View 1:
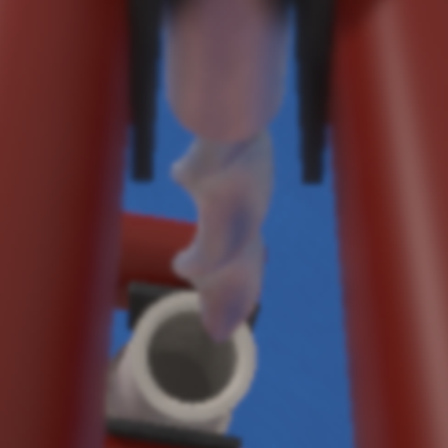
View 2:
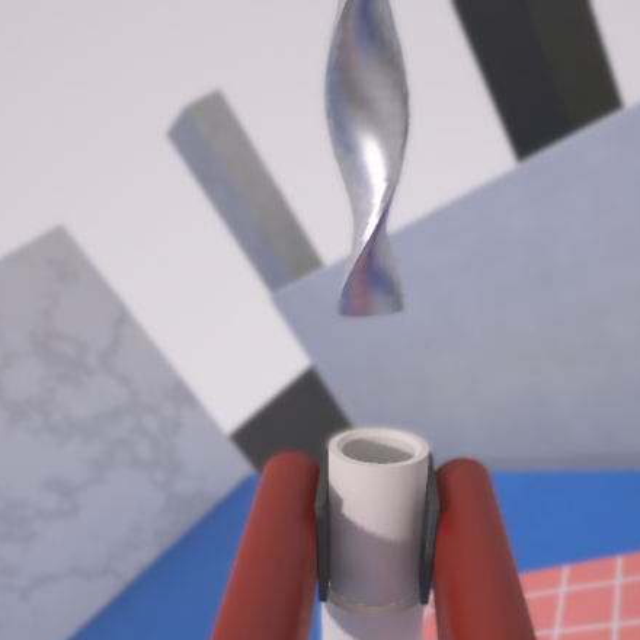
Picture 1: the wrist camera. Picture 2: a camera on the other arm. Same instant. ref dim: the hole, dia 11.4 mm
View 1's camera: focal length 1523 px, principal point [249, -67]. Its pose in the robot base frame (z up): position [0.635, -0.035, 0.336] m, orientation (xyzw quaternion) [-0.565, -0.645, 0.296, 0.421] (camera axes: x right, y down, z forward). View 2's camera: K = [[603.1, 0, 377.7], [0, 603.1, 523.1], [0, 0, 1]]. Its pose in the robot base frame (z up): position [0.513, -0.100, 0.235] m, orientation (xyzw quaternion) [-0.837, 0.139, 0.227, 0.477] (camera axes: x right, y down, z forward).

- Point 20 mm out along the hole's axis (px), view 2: [384, 309]
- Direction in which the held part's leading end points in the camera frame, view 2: [0.02, 0.78, 0.63]
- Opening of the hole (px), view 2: [379, 445]
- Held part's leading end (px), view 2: [371, 310]
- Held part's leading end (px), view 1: [217, 299]
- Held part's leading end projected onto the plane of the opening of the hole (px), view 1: [193, 341]
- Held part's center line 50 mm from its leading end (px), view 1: [224, 104]
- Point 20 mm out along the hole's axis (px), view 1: [218, 314]
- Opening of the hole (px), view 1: [193, 355]
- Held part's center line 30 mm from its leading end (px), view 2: [365, 23]
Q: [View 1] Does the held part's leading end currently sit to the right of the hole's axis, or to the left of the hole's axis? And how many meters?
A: 0.000 m
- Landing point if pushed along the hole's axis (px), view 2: [368, 446]
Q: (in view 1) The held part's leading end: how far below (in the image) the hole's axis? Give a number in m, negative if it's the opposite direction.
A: -0.002
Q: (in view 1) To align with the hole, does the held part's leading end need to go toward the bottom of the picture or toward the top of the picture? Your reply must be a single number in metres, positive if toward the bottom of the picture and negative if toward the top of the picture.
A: +0.002
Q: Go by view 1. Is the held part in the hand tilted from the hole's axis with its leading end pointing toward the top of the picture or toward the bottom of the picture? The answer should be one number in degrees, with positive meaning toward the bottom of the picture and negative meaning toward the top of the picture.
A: +4
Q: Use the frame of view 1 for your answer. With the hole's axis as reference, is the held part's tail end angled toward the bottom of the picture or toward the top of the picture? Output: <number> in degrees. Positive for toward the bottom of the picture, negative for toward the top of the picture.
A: -4
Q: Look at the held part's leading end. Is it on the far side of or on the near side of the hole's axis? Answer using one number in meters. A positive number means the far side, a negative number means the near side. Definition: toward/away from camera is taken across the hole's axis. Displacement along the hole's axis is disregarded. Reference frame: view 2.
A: 0.000
